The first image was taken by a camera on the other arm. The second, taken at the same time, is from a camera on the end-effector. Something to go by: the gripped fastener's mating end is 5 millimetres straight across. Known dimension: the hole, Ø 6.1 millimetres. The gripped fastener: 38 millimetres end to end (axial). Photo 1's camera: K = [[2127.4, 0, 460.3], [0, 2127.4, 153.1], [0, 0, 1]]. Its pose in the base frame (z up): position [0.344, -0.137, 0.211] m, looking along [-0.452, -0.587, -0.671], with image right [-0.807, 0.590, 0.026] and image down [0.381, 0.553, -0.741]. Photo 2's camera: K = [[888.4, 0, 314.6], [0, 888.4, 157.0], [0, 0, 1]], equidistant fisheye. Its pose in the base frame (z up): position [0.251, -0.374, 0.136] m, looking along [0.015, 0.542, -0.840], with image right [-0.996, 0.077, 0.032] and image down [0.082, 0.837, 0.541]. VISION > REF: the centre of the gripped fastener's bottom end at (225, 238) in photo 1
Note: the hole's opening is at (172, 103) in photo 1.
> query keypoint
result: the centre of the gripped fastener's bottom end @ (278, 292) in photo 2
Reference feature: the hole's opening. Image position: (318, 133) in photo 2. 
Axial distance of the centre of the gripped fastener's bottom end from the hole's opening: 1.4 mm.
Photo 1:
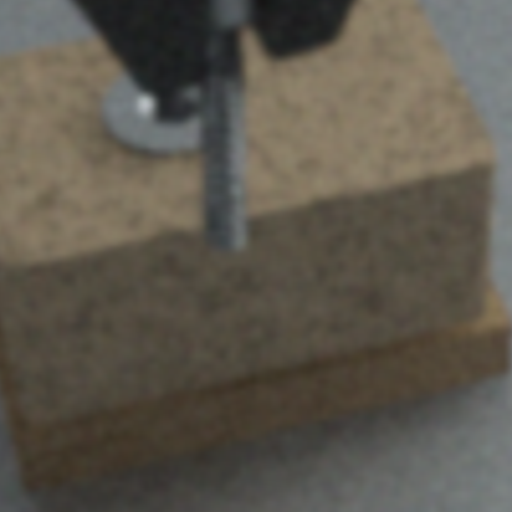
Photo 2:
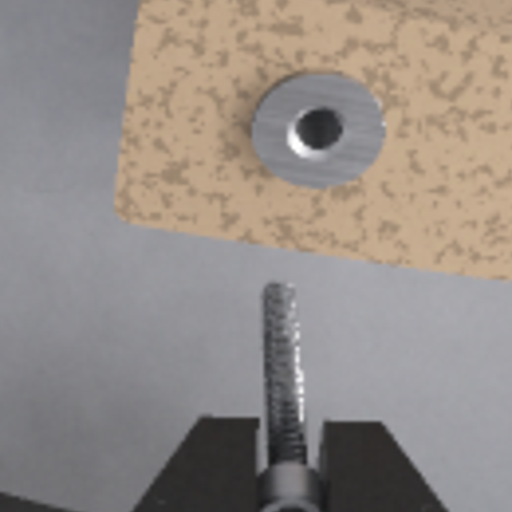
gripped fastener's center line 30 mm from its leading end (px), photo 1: (220, 31)
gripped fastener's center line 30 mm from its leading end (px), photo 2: (287, 459)
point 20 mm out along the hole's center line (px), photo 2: (325, 228)
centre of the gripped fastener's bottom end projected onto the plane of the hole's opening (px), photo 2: (278, 286)
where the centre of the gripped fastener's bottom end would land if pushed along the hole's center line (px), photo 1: (225, 247)
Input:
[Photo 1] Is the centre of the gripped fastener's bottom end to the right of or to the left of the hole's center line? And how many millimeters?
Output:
right, 4.9 mm
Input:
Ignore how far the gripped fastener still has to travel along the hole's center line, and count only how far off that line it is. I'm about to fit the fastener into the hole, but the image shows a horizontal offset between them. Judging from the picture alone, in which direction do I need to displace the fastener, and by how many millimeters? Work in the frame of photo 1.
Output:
Left, 4.9 mm.
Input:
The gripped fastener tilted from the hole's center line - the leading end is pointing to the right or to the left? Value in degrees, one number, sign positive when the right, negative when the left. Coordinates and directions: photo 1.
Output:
-1.9
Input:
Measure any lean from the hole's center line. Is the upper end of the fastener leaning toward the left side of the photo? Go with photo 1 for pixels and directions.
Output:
No
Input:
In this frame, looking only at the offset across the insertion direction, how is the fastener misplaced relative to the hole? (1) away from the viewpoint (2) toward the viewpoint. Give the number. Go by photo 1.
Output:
2
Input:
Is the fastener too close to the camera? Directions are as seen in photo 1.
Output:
Yes.
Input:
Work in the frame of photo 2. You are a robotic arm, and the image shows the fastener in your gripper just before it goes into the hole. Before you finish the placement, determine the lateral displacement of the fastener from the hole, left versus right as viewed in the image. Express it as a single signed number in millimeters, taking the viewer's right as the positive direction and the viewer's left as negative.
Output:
-6.1 mm
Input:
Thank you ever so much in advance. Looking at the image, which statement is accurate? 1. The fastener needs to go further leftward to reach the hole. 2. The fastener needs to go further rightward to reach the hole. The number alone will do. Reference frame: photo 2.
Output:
2
